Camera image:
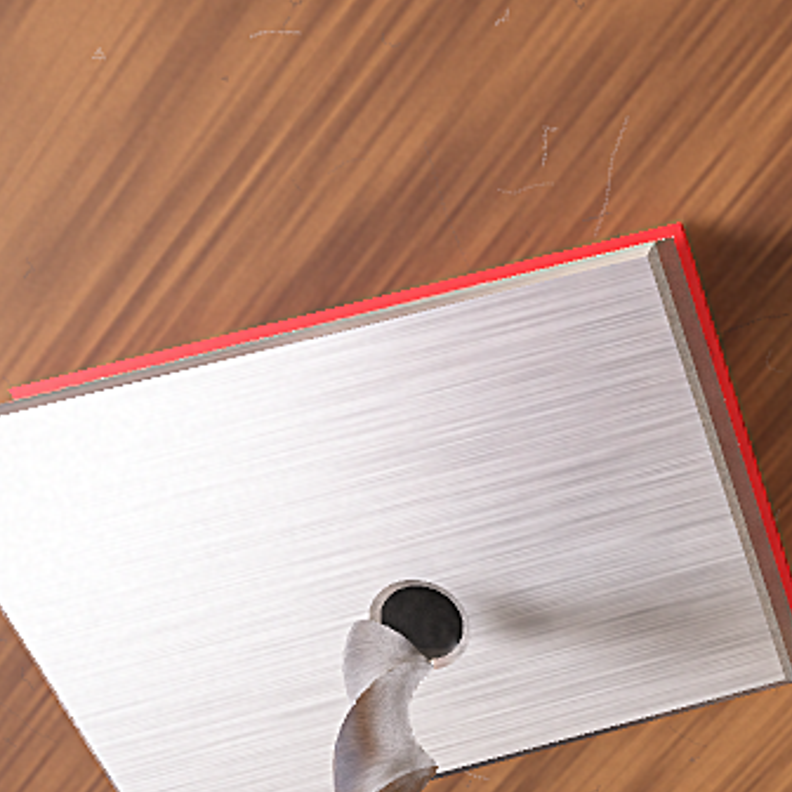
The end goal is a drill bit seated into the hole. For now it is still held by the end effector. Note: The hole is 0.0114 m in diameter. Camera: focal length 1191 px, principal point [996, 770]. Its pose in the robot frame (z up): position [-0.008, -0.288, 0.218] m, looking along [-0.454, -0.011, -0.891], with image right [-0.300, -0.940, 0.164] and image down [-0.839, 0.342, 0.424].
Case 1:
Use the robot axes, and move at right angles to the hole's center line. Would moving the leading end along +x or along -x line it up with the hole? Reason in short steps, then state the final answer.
Move right ≈ 1.1 mm, along [-0.30, -0.95, 0.00]
Move toward the bottom of the picture ≈ 0.6 mm, along [-0.95, 0.30, 0.00]
x: 1.1 × -0.3 + 0.6 × -0.95 = -0.9 mm
So: -x
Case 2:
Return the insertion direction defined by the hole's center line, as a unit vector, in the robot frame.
[0.00, 0.00, -1.00]
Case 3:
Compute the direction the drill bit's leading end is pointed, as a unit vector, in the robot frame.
[0.18, 0.18, -0.97]
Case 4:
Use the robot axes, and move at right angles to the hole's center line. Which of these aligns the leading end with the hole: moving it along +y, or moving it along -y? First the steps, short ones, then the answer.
Move right ≈ 1.1 mm, along [-0.30, -0.95, 0.00]
Move toward the bottom of the picture ≈ 0.6 mm, along [-0.95, 0.30, 0.00]
y: 1.1 × -0.95 + 0.6 × 0.3 = -0.9 mm
So: -y
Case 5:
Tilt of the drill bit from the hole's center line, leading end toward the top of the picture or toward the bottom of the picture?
up
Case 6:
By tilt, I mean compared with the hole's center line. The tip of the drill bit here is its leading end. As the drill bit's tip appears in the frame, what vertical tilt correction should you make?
Tip tilted down
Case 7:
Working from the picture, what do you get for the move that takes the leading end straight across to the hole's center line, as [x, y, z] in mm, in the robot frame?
[-0.9, -0.8, 0.0]
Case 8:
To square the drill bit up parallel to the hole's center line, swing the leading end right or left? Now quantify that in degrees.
13° right
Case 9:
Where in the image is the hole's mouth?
[419, 625]
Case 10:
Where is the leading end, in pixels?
[389, 647]
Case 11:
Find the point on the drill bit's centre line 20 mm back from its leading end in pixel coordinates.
[387, 713]
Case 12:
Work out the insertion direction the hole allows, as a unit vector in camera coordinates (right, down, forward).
[-0.16, -0.42, 0.89]
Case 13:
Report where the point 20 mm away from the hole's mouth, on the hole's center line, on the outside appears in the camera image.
[379, 673]
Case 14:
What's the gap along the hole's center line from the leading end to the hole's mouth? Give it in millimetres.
11.1 mm
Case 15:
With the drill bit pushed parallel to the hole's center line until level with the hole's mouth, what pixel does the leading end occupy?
[411, 622]
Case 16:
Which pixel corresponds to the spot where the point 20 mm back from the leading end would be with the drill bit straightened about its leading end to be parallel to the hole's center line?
[342, 701]
